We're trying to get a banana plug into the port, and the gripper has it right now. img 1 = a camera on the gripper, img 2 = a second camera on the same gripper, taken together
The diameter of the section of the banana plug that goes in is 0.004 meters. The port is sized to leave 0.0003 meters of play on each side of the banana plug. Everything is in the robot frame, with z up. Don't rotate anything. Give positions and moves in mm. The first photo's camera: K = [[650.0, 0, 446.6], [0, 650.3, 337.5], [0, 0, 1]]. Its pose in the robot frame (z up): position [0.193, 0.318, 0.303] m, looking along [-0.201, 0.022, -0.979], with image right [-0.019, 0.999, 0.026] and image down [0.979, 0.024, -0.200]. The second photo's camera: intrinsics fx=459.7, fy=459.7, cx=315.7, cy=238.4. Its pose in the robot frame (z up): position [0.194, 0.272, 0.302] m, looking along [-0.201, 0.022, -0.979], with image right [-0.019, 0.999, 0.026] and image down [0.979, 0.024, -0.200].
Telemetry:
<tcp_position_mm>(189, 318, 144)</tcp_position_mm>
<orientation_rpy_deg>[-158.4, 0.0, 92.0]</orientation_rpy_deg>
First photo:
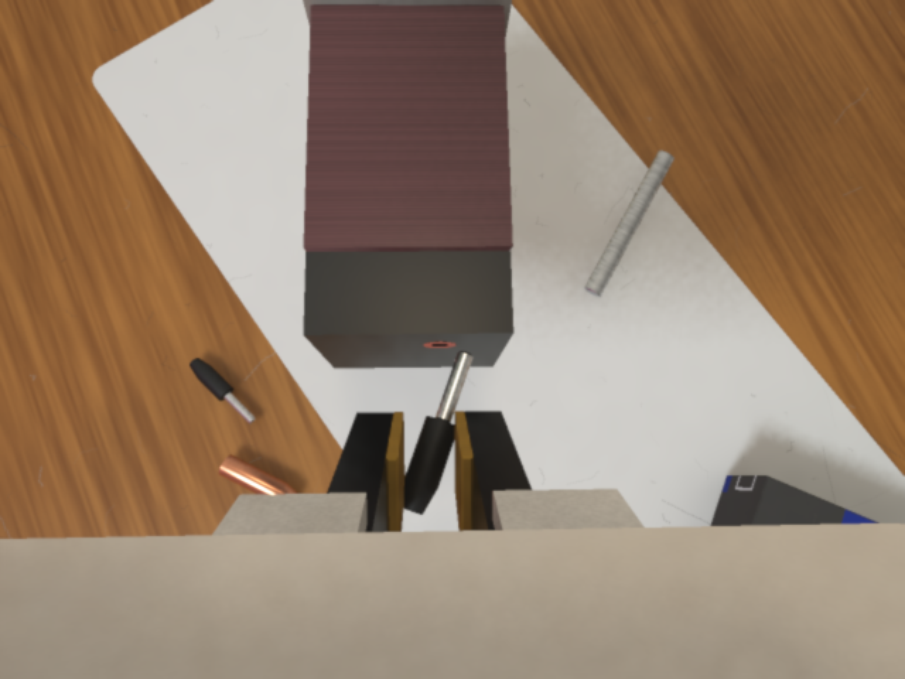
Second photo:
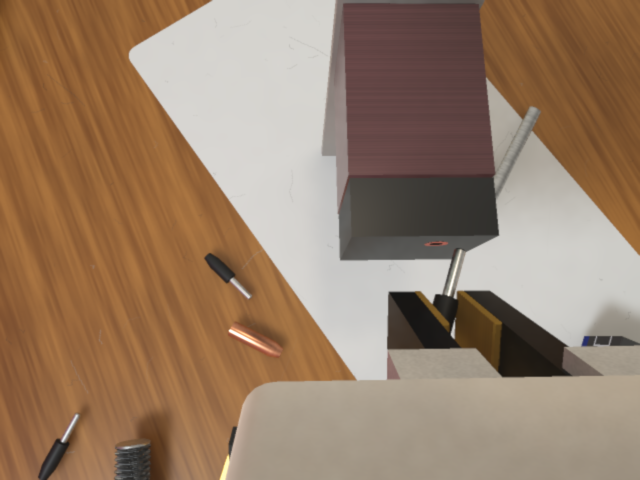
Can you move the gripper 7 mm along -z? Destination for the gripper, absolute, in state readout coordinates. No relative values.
(189, 318, 137)
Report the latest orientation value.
[-158.4, 0.0, 92.0]
